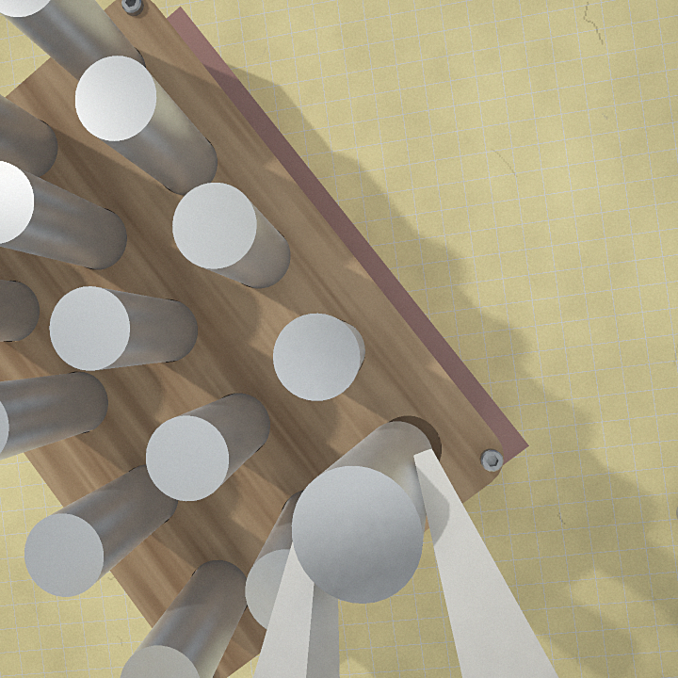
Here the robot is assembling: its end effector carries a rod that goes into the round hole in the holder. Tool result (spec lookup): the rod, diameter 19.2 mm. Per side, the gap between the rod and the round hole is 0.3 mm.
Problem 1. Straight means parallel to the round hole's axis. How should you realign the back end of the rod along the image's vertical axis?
Tilt it down
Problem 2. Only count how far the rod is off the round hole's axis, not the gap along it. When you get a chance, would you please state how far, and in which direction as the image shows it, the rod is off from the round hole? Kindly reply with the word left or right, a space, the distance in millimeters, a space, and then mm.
left 3.5 mm
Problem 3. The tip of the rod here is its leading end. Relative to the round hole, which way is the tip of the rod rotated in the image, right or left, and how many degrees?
Right, 8.3 degrees
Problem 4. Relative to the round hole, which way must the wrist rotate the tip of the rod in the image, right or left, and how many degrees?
Left, 8.3 degrees
